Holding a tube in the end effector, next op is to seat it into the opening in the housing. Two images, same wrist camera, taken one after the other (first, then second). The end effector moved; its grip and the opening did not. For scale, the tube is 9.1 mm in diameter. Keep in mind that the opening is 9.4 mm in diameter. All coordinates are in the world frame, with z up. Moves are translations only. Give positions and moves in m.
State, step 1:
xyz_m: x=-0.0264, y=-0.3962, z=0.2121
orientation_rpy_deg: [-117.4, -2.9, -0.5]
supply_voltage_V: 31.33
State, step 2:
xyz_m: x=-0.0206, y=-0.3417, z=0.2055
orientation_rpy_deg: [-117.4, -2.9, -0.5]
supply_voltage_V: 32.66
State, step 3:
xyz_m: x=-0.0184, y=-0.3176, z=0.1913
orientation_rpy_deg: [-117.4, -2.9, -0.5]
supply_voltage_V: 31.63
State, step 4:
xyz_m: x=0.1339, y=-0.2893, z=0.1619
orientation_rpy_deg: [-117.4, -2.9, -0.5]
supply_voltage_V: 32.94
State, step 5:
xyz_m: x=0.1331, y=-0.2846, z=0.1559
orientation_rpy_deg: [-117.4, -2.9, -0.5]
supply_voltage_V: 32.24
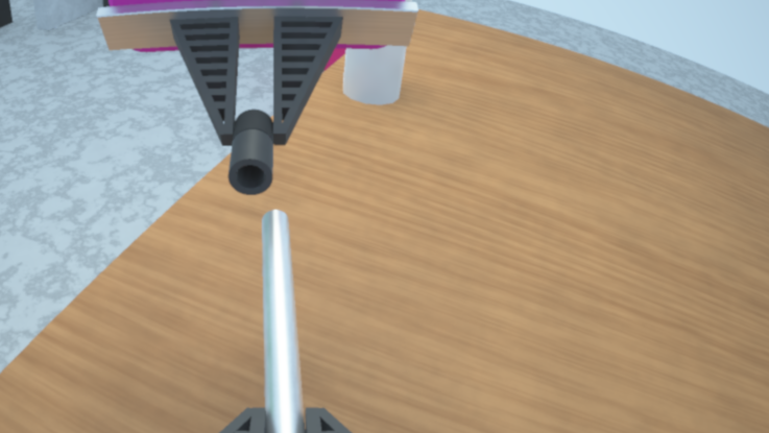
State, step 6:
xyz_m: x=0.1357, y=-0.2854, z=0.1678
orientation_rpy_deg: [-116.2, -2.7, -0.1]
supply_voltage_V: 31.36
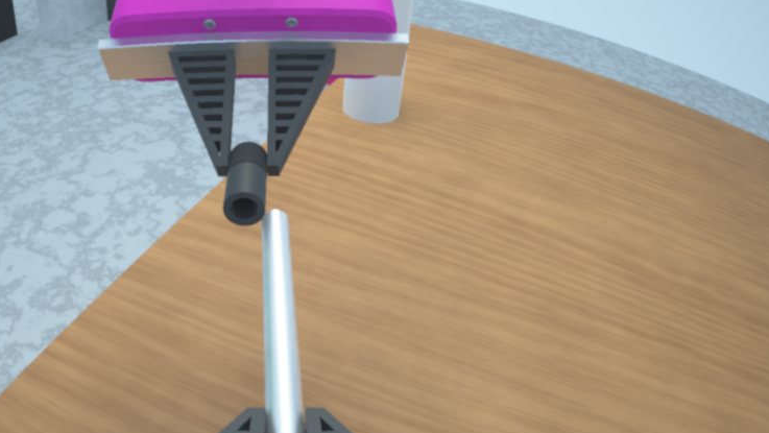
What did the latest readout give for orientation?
[-116.2, -2.7, -0.1]
